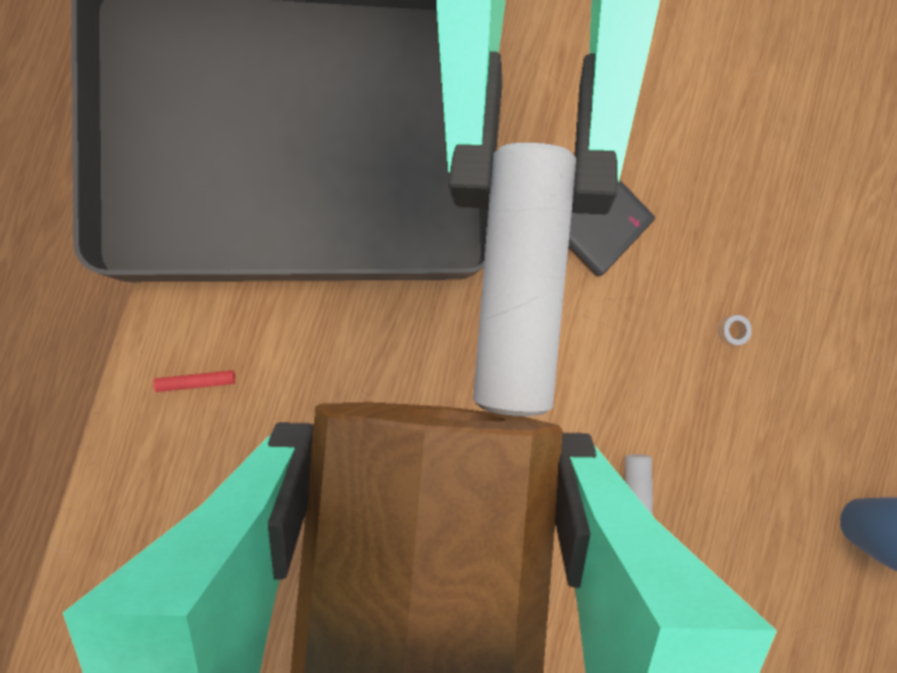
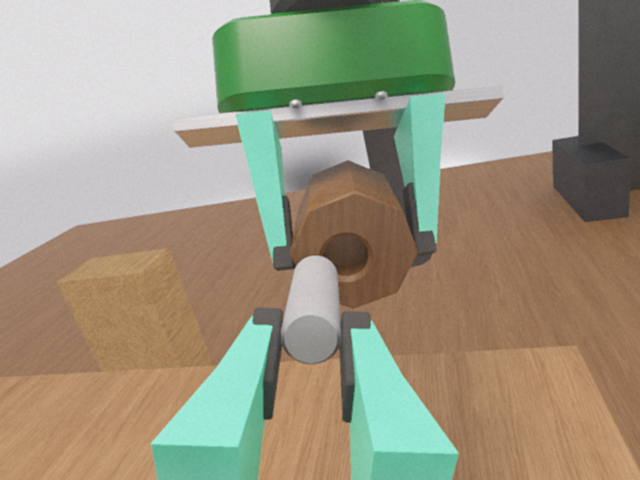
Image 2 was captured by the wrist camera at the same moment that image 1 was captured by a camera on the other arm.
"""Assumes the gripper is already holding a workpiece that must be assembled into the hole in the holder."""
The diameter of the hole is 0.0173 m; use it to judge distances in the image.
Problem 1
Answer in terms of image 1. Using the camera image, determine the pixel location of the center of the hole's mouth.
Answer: (453, 414)
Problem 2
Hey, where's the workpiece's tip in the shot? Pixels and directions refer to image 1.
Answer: (512, 408)
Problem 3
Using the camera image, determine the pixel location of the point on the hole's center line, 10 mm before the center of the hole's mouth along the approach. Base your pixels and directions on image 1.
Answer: (458, 364)
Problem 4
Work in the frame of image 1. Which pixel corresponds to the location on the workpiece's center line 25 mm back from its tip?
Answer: (522, 288)
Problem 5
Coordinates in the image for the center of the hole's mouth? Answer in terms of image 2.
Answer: (346, 257)
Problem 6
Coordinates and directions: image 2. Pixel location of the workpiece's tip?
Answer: (315, 275)
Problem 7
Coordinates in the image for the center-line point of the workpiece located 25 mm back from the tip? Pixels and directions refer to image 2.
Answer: (313, 300)
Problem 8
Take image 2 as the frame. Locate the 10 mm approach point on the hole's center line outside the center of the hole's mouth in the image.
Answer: (347, 269)
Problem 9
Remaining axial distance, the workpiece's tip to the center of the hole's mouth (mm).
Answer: 1.9 mm
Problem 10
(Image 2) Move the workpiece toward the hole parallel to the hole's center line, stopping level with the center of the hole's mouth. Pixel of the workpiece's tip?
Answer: (315, 273)
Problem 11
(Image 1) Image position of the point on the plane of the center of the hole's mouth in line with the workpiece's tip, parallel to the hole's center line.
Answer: (511, 417)
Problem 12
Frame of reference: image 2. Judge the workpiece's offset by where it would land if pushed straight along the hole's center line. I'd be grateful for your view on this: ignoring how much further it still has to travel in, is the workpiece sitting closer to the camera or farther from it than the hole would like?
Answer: farther
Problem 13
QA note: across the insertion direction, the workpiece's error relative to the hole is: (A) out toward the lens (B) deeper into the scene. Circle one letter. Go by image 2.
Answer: B
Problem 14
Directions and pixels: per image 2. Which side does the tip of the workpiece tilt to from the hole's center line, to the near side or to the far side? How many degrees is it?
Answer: 7° to the far side
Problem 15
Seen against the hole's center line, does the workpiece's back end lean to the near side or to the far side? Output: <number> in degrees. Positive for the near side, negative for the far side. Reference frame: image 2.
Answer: 7
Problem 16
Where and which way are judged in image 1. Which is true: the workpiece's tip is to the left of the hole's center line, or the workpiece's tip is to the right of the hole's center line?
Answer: Right
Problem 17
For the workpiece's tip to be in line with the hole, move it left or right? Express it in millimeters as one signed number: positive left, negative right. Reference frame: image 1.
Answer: 11.7
